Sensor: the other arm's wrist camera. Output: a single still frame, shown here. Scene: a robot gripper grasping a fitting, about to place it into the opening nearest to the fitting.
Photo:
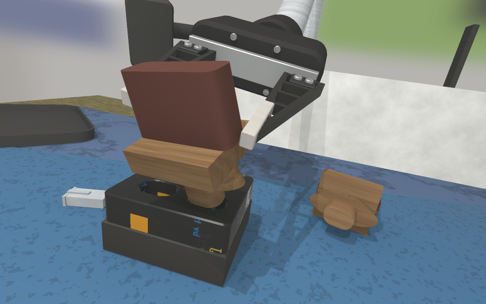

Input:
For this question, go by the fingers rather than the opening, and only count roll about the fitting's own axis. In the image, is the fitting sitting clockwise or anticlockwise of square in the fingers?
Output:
clockwise
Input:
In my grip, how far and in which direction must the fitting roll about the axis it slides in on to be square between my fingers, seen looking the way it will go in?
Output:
6° counterclockwise
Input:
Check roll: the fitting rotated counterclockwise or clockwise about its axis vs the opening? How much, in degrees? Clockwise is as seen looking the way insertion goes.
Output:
Clockwise, 11°
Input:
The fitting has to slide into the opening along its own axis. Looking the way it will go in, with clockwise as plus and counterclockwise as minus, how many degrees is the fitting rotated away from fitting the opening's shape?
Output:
+11°
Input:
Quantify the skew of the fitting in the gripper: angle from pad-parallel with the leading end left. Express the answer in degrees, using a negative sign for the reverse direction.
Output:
-18
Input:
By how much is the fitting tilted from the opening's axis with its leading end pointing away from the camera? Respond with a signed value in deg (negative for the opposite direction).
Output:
12
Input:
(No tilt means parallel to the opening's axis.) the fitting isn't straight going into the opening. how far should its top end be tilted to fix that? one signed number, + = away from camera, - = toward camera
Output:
+12°
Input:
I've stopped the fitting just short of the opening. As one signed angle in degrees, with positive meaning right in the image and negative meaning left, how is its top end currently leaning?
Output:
-15°
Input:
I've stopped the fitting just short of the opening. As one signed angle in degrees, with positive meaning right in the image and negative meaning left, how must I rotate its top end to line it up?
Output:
15°
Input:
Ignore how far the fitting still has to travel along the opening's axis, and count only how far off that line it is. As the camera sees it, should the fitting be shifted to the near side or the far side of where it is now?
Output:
the far side
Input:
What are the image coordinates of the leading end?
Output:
[206, 197]
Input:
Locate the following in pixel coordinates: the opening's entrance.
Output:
[207, 199]
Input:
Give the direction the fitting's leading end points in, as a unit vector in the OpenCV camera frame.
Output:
[0.11, 0.84, 0.53]
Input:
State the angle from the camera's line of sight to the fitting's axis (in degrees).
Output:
49°
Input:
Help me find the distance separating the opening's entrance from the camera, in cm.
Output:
14.1 cm
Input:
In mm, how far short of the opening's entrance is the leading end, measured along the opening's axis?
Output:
3 mm
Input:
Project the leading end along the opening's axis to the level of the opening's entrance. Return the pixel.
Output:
[206, 201]
